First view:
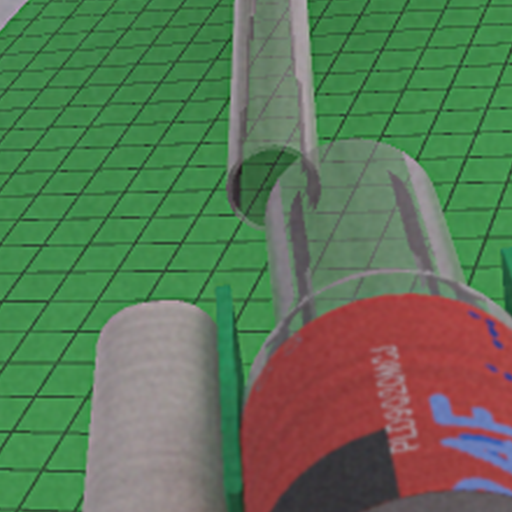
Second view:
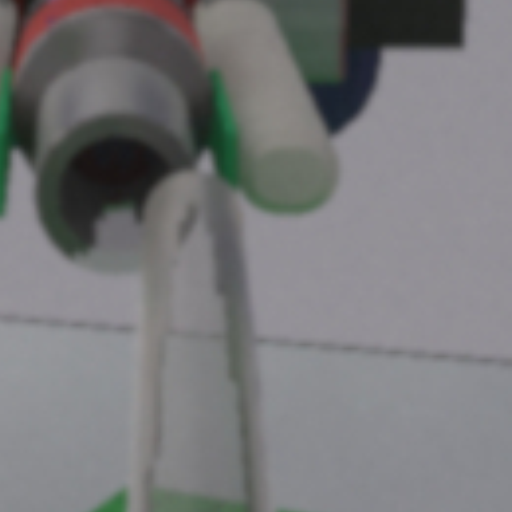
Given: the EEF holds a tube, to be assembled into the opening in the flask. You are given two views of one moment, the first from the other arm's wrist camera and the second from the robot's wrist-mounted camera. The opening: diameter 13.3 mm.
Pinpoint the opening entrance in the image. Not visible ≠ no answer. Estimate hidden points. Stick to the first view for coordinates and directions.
[352, 220]
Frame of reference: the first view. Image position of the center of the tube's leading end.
[273, 189]
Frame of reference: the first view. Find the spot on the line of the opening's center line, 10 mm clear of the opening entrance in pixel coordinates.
[344, 184]
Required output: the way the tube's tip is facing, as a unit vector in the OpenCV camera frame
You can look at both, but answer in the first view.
[0.00, 0.46, -0.89]
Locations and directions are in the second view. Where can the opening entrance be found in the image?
[117, 195]
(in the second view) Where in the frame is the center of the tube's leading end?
[193, 218]
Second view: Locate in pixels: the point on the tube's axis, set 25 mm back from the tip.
[195, 287]
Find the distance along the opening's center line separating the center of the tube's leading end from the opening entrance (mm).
10.8
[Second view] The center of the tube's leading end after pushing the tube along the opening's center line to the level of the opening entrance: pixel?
[188, 193]
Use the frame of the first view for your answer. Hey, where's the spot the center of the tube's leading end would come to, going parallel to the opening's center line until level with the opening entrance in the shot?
[278, 228]
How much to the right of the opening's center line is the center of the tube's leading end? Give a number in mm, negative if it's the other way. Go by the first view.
-7.8
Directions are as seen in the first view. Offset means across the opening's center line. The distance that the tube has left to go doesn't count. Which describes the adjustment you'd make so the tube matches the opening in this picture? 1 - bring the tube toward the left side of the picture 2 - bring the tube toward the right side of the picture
2
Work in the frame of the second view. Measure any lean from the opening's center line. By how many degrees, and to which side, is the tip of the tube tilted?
2° to the right
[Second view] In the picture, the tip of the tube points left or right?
right
